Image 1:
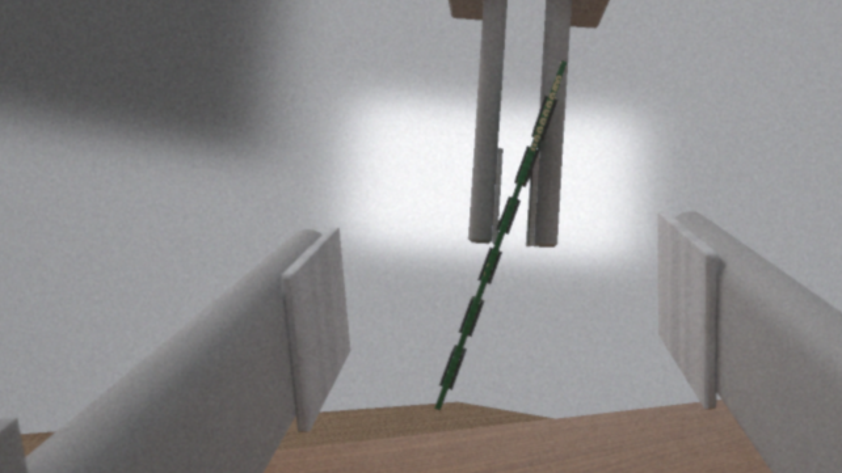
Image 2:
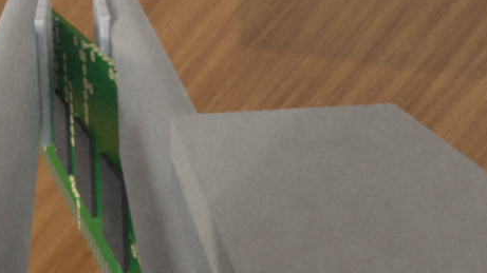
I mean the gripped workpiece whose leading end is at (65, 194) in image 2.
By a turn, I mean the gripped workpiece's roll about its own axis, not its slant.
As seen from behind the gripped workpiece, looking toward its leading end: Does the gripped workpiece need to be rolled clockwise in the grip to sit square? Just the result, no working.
Yes
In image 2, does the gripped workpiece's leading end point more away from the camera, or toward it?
Away
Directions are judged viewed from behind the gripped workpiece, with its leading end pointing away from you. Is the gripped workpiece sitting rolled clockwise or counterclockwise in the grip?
Counterclockwise
